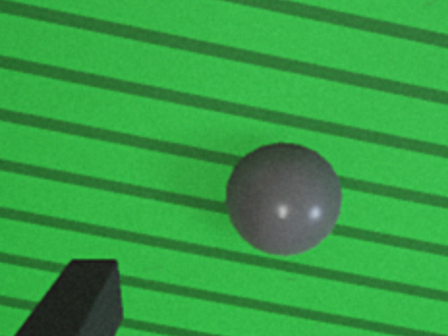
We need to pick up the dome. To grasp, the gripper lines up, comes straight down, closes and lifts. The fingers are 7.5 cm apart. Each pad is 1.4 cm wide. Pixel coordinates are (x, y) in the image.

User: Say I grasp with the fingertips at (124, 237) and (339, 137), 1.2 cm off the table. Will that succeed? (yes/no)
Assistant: no
